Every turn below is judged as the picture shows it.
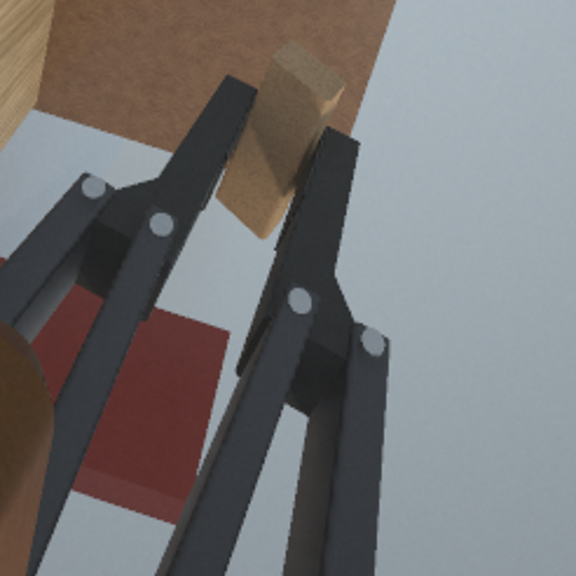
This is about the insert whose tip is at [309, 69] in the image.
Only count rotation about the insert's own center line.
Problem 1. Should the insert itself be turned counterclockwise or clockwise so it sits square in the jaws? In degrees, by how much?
17° counterclockwise
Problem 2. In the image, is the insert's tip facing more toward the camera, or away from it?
toward
